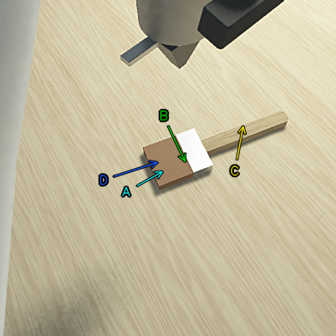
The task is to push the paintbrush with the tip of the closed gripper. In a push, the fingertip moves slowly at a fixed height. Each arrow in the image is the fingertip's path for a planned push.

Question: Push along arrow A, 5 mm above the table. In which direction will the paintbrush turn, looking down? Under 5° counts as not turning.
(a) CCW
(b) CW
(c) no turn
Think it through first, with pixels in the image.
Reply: The push goes from (137, 185) to (162, 171).
In the image, it goes mostly right.
The center of mass is at (203, 148).
The push's line passes through the center of mass.
Pushing right, through the center of mass, slides it with almost no turn.
Answer: c
